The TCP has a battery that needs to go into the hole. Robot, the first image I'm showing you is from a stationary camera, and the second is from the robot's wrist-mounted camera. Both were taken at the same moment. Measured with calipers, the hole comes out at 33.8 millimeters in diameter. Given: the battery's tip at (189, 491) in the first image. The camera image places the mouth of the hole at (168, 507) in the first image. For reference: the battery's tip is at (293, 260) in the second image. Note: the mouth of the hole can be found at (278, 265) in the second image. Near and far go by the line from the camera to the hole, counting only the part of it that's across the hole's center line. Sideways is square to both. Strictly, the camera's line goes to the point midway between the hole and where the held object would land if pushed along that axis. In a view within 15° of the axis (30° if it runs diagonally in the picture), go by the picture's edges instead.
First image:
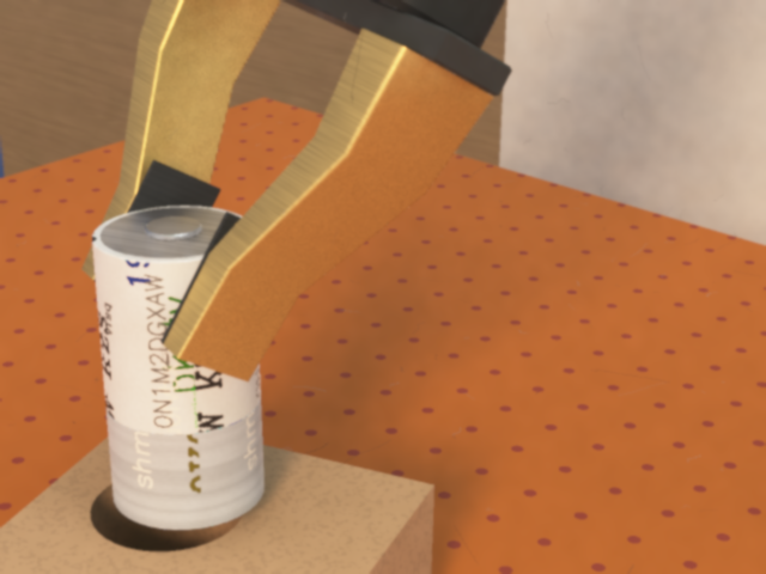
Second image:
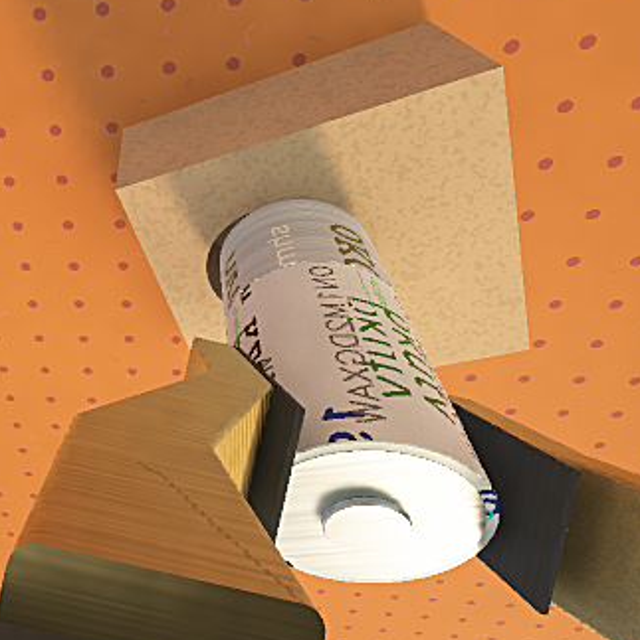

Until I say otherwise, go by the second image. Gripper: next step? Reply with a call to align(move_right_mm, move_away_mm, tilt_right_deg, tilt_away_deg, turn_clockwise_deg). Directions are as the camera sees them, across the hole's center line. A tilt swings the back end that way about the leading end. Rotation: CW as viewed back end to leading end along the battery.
align(-3.6, 3.3, 2, 1, 0)
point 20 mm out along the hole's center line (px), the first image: (163, 428)
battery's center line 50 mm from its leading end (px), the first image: (176, 281)
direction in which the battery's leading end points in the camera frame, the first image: [0.00, 0.92, 0.38]
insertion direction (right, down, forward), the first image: [-0.01, 0.91, 0.42]
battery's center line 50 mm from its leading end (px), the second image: (345, 451)
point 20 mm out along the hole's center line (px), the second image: (295, 324)
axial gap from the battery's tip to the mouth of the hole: 3.4 mm
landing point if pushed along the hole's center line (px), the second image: (290, 251)
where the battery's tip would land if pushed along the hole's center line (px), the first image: (189, 504)
